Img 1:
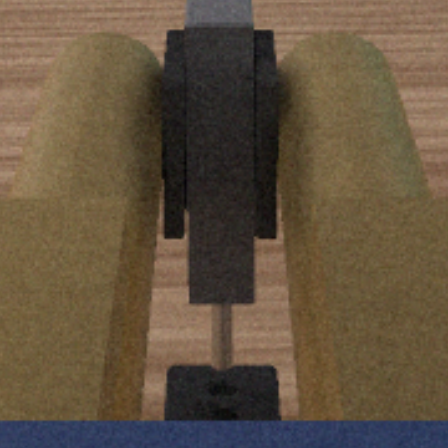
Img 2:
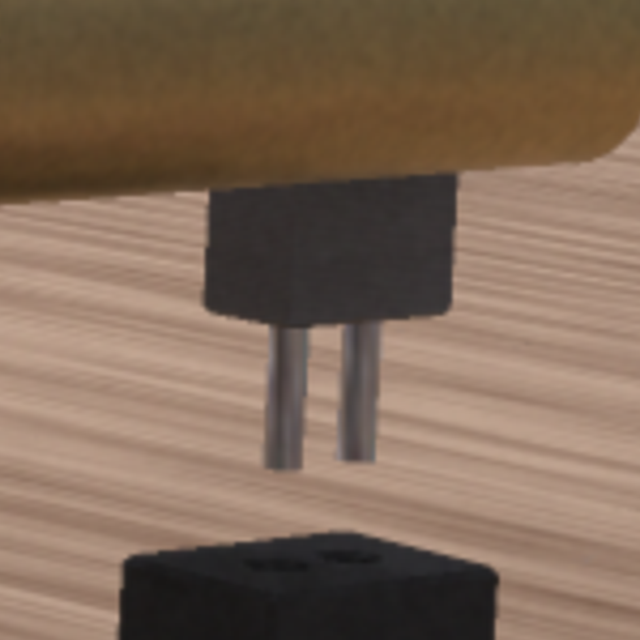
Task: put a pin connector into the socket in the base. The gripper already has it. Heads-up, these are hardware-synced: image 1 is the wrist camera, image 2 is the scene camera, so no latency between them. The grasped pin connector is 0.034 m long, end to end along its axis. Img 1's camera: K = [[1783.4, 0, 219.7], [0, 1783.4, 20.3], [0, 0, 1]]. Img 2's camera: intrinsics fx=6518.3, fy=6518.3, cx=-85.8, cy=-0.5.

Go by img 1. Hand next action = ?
It's lined up and straight, so guide it straight in.
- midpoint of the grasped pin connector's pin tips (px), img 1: (222, 353)
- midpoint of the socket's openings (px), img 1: (222, 400)
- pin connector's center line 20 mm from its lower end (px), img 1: (220, 155)
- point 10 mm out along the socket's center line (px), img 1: (222, 303)
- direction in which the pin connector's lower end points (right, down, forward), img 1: [0.01, 0.97, 0.26]
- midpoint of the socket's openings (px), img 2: (311, 560)
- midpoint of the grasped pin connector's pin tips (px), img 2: (318, 463)
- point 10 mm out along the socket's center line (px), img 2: (324, 360)
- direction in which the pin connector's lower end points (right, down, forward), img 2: [-0.05, 0.99, 0.10]
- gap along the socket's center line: 5 mm
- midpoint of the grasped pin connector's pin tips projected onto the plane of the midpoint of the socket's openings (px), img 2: (312, 560)
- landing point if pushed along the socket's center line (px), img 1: (222, 399)
